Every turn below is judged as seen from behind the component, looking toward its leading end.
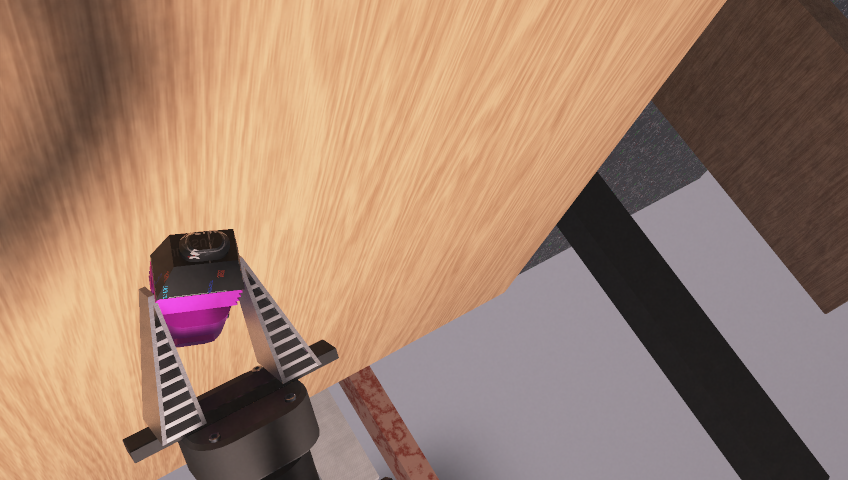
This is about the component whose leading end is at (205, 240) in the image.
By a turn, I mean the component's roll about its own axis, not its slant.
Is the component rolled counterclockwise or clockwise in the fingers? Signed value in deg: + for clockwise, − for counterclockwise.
-18
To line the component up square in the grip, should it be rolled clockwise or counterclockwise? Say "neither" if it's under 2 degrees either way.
clockwise
